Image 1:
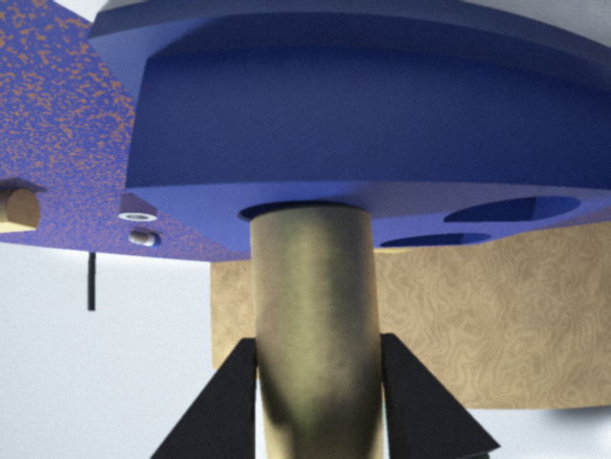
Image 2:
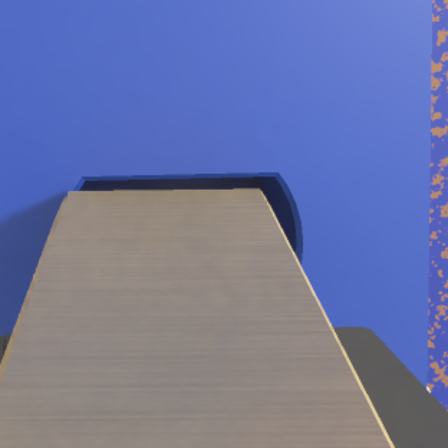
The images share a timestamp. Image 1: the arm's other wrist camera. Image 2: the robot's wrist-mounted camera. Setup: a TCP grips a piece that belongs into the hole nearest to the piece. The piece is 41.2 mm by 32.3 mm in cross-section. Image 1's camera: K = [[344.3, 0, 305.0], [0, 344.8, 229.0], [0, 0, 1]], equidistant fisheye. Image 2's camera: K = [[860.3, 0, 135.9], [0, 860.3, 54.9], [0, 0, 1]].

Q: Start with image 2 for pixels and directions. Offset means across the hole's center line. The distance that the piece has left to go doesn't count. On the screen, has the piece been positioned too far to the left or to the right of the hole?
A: It has been positioned too far to the left.
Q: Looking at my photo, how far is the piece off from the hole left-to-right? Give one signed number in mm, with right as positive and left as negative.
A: -3 mm
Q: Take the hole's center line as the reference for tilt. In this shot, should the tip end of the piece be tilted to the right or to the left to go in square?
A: It should be tilted to the left.
